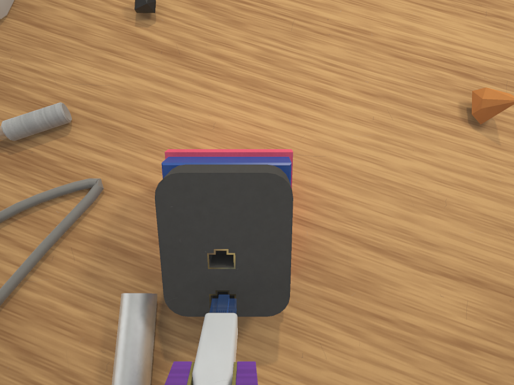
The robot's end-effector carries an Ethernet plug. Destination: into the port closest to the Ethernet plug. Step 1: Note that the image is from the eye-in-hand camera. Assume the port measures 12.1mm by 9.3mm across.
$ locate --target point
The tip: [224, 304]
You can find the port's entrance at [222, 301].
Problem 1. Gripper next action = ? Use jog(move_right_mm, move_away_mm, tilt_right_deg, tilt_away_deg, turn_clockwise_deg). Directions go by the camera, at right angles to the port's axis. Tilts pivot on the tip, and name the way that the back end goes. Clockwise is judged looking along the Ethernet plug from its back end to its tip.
jog(-1.1, 3.5, 0, 0, 0)
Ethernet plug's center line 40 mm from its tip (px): [215, 367]
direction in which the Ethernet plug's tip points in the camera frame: [0.00, -0.30, 0.95]
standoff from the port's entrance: 0.7 cm
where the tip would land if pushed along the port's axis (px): [225, 295]
